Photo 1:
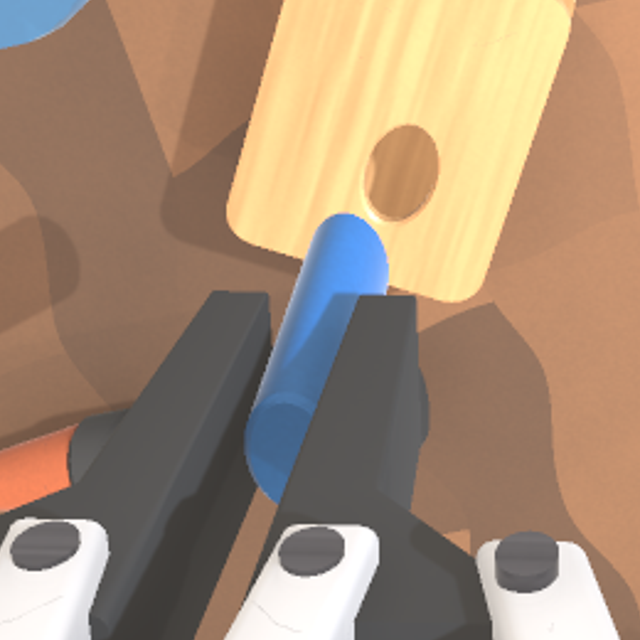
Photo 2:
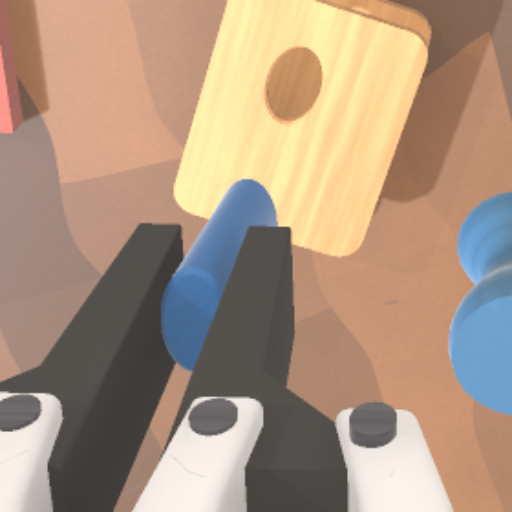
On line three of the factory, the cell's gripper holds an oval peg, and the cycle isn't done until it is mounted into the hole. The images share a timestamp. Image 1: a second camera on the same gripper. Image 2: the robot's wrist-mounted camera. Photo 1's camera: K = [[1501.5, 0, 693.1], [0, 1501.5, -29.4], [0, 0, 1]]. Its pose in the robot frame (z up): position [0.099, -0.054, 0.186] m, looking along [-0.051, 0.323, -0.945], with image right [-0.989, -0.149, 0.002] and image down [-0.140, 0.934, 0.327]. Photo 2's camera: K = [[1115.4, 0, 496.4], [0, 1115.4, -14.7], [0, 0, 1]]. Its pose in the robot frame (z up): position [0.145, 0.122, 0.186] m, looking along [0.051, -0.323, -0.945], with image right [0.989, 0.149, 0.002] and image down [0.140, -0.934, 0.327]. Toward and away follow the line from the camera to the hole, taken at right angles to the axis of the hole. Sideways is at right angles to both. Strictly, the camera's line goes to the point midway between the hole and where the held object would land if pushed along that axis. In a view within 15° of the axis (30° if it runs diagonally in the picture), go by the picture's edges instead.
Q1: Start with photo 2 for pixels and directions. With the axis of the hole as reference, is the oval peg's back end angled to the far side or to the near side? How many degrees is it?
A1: Near side, 5.7°
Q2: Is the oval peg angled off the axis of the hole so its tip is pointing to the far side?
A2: Yes
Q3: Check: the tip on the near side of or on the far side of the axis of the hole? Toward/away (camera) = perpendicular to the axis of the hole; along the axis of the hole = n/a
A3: Far side
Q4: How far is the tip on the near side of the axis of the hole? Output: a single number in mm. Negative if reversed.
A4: -6.5
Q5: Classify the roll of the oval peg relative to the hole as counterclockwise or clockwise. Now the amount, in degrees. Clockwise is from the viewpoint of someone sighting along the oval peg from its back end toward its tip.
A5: Counterclockwise, 17.7°
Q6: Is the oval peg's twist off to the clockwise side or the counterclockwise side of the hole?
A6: counterclockwise
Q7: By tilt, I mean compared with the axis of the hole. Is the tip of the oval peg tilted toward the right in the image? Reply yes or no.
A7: yes
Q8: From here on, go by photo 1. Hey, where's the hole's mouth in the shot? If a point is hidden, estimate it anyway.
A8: [399, 175]
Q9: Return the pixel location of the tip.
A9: [349, 263]
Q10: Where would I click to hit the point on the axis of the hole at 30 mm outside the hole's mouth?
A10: [349, 299]
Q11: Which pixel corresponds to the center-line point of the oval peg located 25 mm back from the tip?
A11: [299, 429]
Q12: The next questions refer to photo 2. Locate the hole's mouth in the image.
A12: [294, 85]
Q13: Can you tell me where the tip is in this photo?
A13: [249, 222]
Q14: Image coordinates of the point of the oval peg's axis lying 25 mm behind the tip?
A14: [202, 308]
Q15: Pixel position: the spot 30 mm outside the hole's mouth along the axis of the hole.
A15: [259, 170]
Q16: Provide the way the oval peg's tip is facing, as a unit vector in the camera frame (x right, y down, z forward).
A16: [0.02, -0.22, 0.98]
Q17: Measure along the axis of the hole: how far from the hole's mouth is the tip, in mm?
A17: 33.5 mm
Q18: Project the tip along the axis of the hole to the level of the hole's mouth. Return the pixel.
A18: [289, 120]
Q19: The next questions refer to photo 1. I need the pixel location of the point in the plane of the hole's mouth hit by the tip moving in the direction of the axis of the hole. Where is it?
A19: [405, 130]
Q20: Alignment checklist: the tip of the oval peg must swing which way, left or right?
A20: right
